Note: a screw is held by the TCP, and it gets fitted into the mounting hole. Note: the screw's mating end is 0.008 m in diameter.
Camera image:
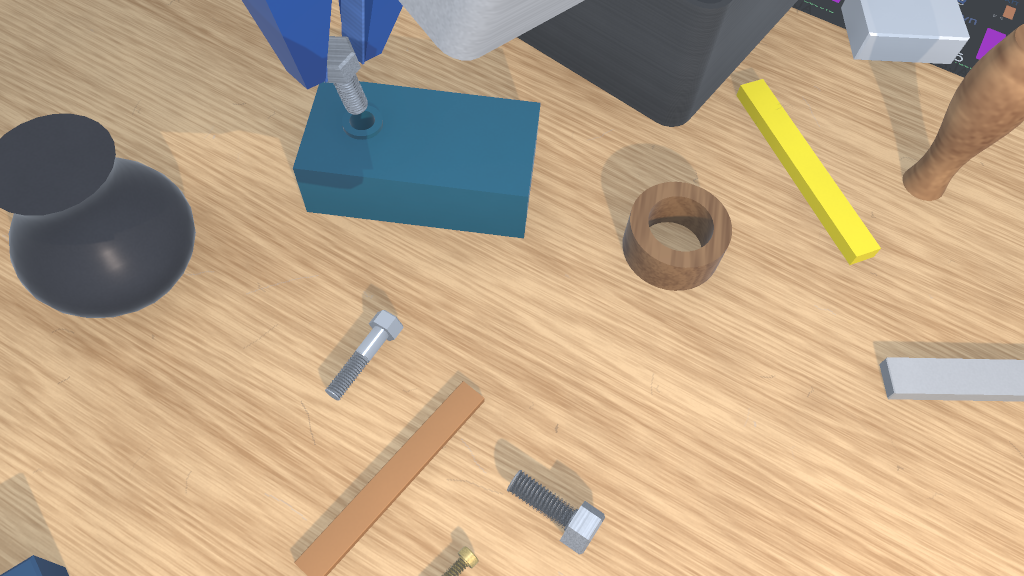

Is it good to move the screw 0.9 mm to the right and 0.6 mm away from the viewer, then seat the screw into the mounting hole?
No. Swing the screw's top 9° to the right and 5° away from the viewer, pivoting on its tip. Then make that move, and push it straight in.
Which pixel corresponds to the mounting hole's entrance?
(362, 120)
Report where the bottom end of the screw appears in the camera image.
(356, 105)
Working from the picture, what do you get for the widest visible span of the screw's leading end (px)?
22 px
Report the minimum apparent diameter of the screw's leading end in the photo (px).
18 px
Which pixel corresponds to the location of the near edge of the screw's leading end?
(358, 114)
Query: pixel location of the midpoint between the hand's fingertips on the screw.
(335, 64)
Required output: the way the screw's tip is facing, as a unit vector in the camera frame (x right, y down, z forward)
[0.08, 0.37, 0.93]
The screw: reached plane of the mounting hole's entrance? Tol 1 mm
No
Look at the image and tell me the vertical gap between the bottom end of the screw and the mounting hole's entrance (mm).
8.6 mm
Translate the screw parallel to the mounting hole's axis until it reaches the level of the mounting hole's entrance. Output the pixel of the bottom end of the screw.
(360, 122)
